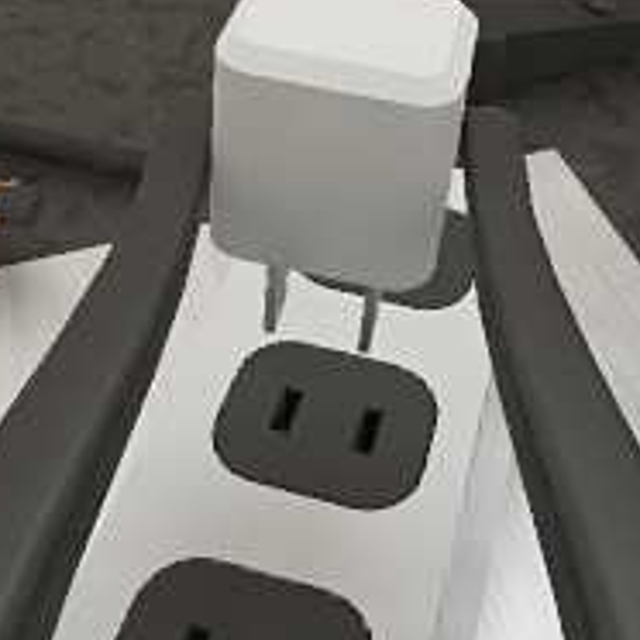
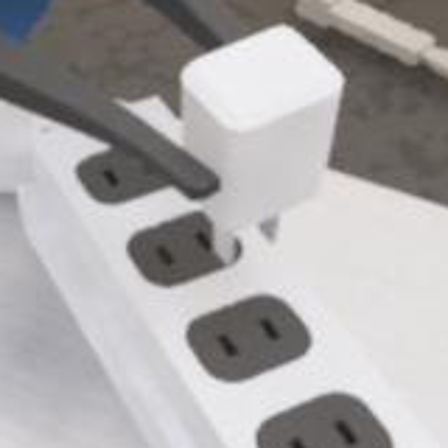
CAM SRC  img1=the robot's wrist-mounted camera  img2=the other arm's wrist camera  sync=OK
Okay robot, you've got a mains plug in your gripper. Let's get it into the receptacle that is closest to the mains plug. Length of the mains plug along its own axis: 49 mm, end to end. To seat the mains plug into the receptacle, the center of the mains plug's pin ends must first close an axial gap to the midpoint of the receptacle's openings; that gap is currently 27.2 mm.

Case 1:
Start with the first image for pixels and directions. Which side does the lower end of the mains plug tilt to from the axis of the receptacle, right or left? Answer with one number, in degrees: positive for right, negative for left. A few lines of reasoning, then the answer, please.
Lower end at (320, 327)
30 mm back along its center line: (339, 150)
If it were straight, that would be at (329, 154)
The difference has a component of 9.7 px right
At about 8.38 px/mm, that's 9.7 / 8.38 = 1.2 mm
Its back end leans asin(1.2 / 30) = 2° that way, so its lower end points left
=> -2

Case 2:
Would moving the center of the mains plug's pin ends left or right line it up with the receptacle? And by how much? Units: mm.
1.6 mm right

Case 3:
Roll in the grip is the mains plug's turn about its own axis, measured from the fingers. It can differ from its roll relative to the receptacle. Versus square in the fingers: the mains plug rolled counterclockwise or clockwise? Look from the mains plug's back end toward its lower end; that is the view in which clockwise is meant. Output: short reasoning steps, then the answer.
Across its lower end, its midline runs from (269, 316) to (373, 338)
Square in the fingers, that would run from (267, 323) to (374, 330)
So it's rolled about 10° clockwise
=> clockwise

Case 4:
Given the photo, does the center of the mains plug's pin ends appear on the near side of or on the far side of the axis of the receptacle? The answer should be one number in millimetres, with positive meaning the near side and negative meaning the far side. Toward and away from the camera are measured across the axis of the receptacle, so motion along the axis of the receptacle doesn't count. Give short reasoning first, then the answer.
The first image: lower end at (320, 327), receptacle at (327, 419)
The second image: lower end at (244, 246), receptacle at (248, 336)
Let g be the gap along the axis, d the offset away from the first image's camera, and s the offset to the right in the first image
s ≈ -1.6 mm
In the first image it looks 11.5 mm out along the axis: 0.6 g + 0.8 d + 0.01 s = 11.5
In the second image it looks 21.6 mm out along the axis: 0.65 g - 0.5 d - 0.58 s = 21.6
Solving: g = 27.2 mm, d = -6.0 mm
=> 6.0

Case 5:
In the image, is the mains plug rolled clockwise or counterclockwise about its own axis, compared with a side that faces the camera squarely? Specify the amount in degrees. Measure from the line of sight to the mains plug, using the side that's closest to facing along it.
9° clockwise
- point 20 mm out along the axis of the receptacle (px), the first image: (332, 328)
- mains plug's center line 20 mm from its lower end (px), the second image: (251, 183)
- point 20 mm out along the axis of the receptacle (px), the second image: (254, 284)
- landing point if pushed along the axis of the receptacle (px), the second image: (237, 321)
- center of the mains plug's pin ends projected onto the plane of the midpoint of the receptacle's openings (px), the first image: (314, 454)
